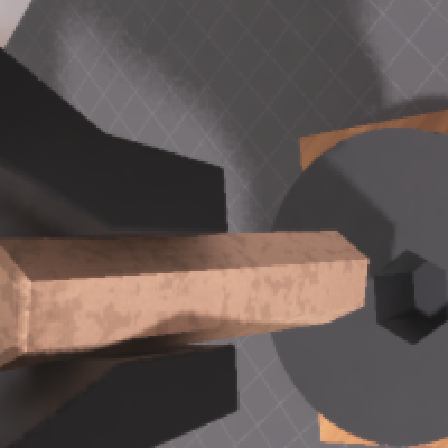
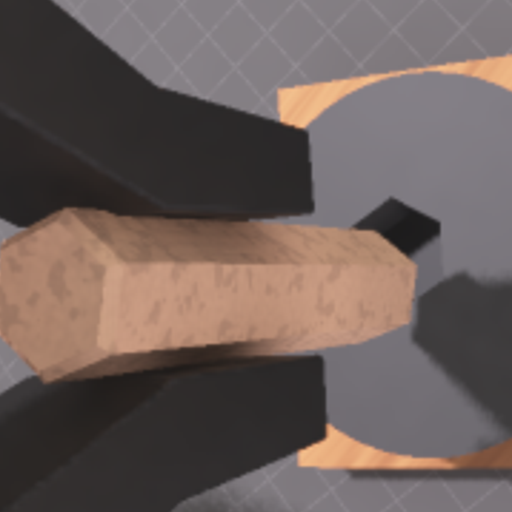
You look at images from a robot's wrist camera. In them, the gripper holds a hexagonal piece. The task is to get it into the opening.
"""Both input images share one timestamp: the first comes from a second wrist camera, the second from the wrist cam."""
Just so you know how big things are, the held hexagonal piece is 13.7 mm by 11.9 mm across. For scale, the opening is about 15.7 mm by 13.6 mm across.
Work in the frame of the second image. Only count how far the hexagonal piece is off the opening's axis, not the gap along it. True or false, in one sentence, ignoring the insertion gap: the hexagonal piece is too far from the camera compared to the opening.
False, it is not too far from the camera.
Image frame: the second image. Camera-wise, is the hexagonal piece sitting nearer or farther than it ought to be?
nearer
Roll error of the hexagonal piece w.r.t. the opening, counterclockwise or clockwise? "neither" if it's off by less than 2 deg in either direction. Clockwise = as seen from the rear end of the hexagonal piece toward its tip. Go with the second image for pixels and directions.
clockwise
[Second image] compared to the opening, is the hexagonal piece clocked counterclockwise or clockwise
clockwise
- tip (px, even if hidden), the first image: (335, 276)
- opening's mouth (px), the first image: (410, 297)
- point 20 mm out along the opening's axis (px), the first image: (345, 306)
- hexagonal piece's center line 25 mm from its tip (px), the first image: (230, 286)
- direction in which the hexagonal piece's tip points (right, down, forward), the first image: [0.76, -0.02, 0.65]
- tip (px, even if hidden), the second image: (370, 287)
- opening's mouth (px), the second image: (394, 254)
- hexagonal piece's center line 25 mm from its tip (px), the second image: (279, 290)
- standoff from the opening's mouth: 17.2 mm
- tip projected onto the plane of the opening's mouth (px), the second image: (418, 284)
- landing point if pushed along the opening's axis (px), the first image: (391, 271)
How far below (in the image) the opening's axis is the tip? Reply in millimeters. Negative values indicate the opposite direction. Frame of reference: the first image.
-4.6
